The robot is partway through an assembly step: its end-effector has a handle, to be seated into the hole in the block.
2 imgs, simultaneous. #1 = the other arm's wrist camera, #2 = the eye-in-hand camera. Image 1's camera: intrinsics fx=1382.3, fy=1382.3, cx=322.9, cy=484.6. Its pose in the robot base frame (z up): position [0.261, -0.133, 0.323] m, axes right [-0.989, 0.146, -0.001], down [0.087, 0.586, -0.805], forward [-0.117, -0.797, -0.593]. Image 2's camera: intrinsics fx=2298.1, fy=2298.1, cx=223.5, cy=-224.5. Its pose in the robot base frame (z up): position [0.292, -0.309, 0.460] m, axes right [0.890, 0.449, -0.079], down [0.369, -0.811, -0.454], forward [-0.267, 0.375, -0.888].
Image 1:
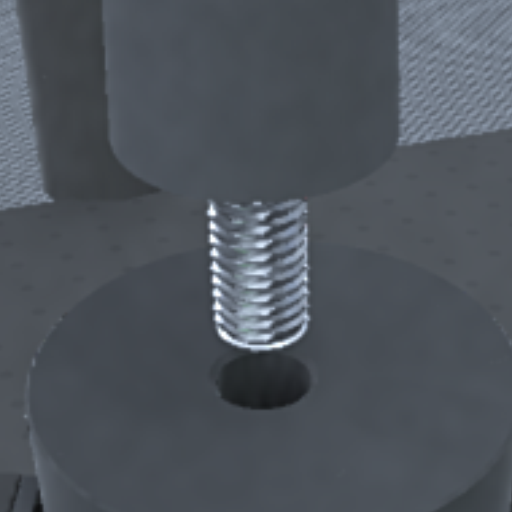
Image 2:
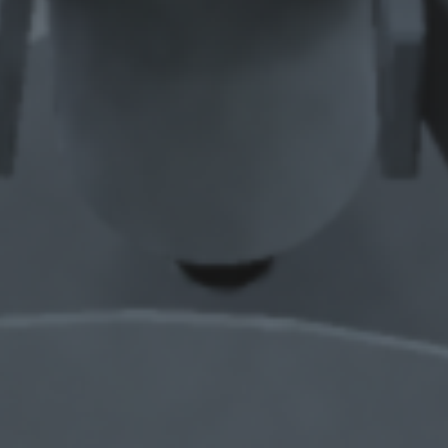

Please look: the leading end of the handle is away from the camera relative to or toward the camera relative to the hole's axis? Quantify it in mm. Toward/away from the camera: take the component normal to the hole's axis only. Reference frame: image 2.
away, 0.1 mm
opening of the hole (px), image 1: [263, 375]
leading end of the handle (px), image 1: [262, 326]
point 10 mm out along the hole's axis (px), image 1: [261, 299]
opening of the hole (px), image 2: [224, 234]
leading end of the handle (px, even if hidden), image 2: [223, 208]
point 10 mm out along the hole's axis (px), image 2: [222, 196]
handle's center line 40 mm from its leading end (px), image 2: [212, 23]
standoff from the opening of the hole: 6.6 mm
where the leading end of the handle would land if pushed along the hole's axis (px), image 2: [224, 233]
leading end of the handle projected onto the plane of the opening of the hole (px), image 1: [264, 375]
